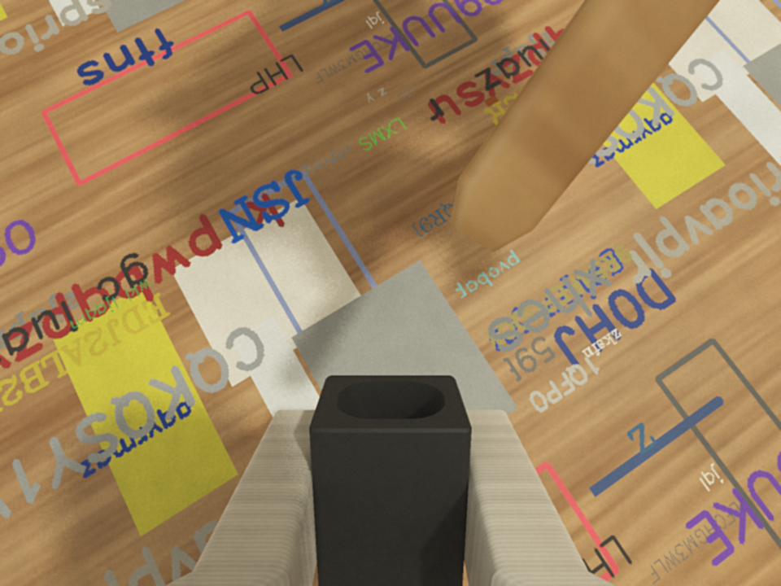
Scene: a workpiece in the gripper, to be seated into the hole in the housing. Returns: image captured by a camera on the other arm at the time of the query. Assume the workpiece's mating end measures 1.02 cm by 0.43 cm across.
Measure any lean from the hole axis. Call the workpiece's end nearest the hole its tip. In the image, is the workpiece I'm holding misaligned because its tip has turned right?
No
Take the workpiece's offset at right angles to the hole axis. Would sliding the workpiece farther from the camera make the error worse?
No
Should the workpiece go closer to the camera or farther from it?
Farther
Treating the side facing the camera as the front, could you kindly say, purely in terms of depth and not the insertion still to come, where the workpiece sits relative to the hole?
In front of it
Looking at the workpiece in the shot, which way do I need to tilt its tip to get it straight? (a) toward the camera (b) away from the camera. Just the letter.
a
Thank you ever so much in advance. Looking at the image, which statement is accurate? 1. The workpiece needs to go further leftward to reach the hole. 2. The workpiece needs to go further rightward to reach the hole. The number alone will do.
1
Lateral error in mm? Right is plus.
10 mm
